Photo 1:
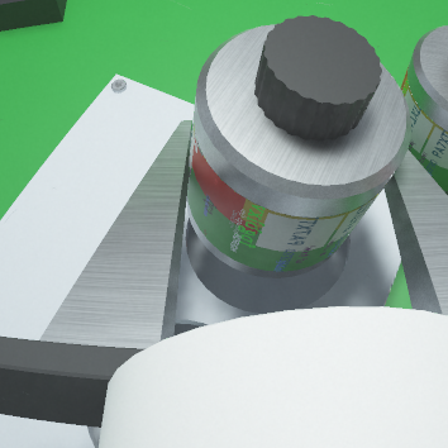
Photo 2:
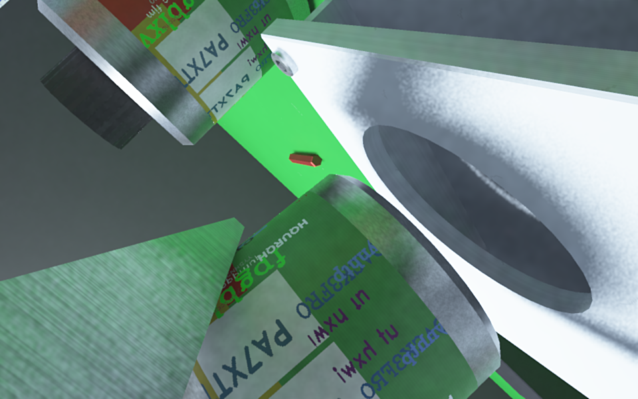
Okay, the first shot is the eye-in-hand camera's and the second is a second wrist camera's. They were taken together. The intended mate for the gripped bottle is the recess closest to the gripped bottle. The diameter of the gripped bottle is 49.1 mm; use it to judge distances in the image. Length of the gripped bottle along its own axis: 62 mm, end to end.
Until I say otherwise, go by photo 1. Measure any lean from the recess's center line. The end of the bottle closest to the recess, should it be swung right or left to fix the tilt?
It should be swung right.
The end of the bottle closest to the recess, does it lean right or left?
It leans left.
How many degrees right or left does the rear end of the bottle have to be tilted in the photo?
8° left.
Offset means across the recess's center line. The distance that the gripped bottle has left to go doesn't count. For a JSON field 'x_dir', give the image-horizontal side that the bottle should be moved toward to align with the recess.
right
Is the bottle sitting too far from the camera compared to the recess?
Yes
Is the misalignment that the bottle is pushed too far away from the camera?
Yes
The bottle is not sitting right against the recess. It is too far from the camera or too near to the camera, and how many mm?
Too far from the camera, by 5 mm.
